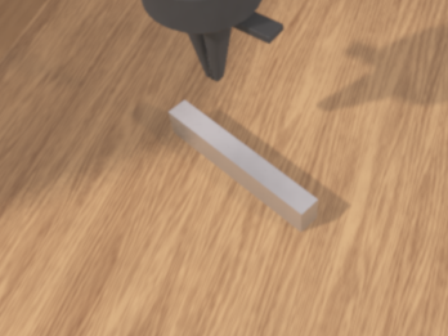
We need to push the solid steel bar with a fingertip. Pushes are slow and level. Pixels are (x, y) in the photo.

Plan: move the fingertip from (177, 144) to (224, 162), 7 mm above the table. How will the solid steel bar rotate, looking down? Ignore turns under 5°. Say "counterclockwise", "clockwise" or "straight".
clockwise
